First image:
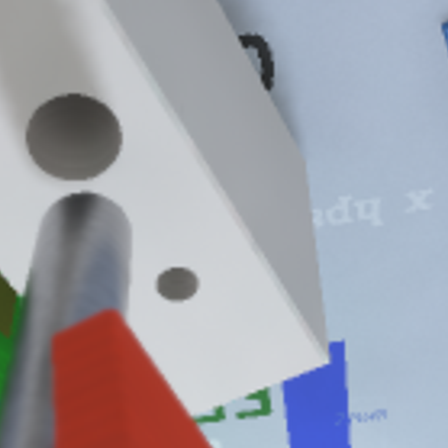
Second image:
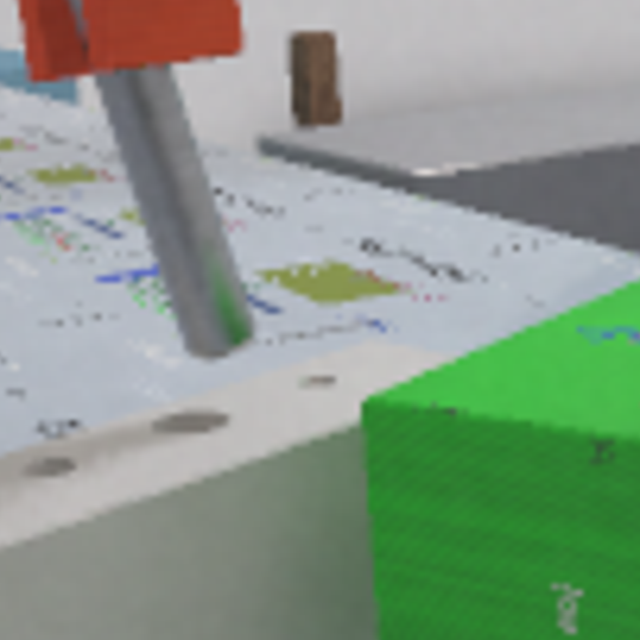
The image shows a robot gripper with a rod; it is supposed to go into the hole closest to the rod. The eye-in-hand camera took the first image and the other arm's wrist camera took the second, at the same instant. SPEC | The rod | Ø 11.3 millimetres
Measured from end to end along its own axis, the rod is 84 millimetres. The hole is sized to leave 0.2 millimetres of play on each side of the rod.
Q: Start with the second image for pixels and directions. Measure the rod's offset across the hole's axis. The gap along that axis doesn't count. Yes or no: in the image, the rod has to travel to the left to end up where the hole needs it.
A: Yes

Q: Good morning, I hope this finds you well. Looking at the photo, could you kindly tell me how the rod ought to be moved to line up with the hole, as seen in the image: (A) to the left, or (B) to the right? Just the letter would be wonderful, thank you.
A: A

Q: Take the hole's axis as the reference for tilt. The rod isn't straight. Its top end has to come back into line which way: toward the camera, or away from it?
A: away

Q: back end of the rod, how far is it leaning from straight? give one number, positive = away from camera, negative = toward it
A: -2°

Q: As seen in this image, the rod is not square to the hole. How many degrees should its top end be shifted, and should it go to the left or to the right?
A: 13 degrees, to the right

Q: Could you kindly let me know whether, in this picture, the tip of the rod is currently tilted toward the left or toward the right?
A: The tip is tilted toward the right.

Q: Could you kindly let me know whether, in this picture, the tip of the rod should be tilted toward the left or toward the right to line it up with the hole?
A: The tip should be tilted toward the left.

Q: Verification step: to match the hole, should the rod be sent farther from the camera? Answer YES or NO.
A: NO
